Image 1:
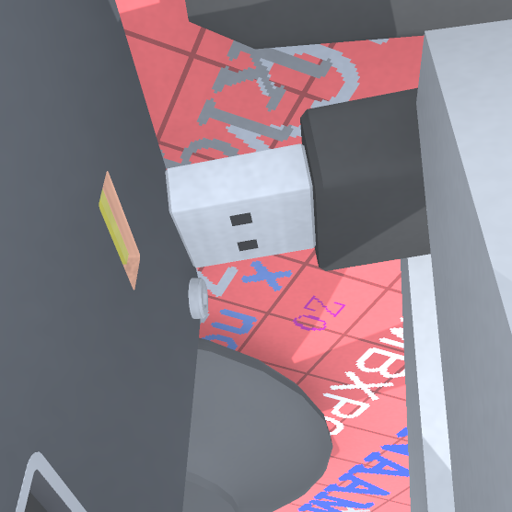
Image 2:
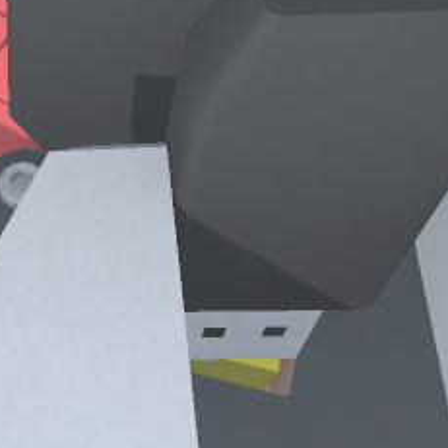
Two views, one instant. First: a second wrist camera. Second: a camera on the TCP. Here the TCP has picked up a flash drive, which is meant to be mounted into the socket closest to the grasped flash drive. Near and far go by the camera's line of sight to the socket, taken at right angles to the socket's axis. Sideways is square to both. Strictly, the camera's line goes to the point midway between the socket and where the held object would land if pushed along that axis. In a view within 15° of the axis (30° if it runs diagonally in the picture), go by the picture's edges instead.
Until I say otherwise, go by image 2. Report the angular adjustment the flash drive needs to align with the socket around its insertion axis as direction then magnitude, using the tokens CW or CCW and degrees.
CW 16.7

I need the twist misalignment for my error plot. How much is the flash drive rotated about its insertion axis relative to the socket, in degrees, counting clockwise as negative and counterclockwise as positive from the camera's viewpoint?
16.7°

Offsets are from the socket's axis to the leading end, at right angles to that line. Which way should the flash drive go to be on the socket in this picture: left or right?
right

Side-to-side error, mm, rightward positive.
-1.1 mm

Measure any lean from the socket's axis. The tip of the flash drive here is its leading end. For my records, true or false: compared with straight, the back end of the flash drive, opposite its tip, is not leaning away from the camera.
False

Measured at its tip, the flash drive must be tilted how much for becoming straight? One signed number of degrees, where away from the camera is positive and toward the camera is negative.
+7.4°
